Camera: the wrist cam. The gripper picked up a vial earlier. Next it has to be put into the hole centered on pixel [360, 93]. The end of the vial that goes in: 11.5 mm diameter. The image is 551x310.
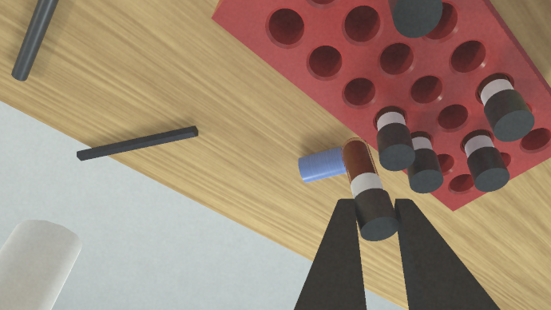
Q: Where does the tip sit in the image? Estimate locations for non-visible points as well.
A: [354, 147]
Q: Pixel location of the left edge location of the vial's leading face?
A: [341, 149]
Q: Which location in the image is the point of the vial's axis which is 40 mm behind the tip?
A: [377, 222]
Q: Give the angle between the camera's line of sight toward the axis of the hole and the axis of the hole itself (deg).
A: 32.4 deg
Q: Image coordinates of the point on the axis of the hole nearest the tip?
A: [361, 111]
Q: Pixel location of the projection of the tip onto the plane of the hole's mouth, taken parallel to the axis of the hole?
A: [352, 128]
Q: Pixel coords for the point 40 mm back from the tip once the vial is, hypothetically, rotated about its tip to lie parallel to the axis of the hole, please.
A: [359, 221]
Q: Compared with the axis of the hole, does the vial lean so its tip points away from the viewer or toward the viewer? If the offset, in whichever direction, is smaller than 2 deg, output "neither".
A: Toward
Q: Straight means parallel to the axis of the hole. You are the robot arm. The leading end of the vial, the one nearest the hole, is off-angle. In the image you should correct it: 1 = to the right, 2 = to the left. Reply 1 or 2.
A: 1
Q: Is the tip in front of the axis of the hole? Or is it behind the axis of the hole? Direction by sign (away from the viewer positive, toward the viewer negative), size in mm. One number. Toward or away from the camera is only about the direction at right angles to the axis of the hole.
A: 16.8
